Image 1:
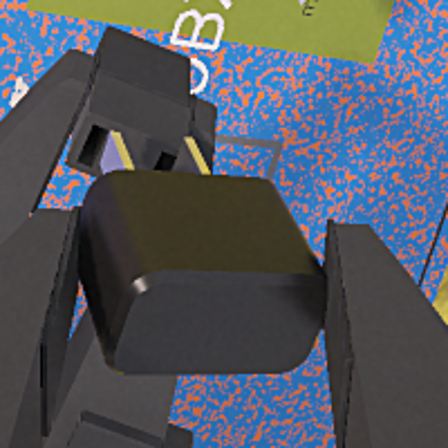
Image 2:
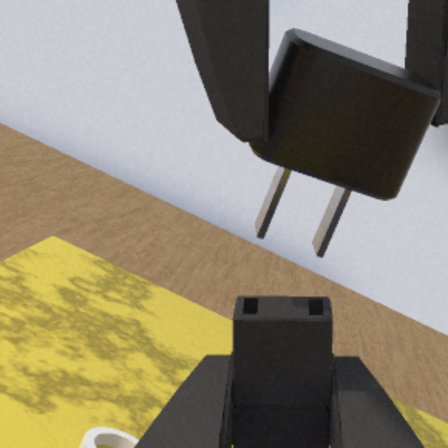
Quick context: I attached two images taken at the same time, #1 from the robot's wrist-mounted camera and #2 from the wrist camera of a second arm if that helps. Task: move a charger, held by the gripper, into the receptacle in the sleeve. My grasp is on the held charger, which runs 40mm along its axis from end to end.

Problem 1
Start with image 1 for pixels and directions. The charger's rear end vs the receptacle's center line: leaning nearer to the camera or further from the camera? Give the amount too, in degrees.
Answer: further, 9°
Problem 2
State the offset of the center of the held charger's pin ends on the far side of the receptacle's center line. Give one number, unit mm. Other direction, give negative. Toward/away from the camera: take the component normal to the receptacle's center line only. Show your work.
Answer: Image 1: tip at [145, 149], receptacle at [127, 159]
Image 2: tip at [287, 242], receptacle at [283, 306]
Let g be the gap along the axis, d the offset away from image 1's camera, and s the offset to the right in image 1
s ≈ 2.9 mm
In image 1 it looks -1.9 mm out along the axis: 0.45 g + 0.89 d - 0.01 s = -1.9
In image 2 it looks 12.7 mm out along the axis: 0.92 g - 0.38 d + 0.11 s = 12.7
Solving: g = 10.4 mm, d = -7.4 mm
=> -7.4
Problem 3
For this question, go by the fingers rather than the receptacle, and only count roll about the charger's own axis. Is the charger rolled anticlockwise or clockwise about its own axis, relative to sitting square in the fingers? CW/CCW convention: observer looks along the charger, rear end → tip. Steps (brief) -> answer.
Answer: Across its tip, its midline runs from [104, 146] to [186, 152]
Square in the fingers, that would run from [102, 156] to [188, 142]
So it's rolled about 16° clockwise
=> clockwise
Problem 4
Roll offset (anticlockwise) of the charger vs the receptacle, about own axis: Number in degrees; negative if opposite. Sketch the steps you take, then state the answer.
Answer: Across its tip, its midline runs from [104, 146] to [186, 152]
Matched to the receptacle, that would run from [106, 141] to [184, 156]
So it's rolled about 7° anticlockwise
=> +7
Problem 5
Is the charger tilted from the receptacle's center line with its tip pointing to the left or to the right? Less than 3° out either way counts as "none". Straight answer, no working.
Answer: left
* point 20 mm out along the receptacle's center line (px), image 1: [119, 218]
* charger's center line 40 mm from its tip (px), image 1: [224, 330]
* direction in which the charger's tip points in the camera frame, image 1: [-0.30, -0.42, 0.85]
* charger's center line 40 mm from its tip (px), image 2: [364, 59]
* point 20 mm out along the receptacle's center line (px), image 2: [284, 207]
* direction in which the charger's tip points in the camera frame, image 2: [-0.37, 0.90, 0.24]
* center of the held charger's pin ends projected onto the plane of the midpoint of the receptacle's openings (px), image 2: [286, 290]
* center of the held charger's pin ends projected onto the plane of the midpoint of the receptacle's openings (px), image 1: [148, 121]
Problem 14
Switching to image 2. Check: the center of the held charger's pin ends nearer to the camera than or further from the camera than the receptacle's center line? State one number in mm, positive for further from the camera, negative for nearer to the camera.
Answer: +8.0
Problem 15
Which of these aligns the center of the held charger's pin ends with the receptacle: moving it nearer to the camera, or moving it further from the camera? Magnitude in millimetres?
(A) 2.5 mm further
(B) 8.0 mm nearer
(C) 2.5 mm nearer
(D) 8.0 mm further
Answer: B
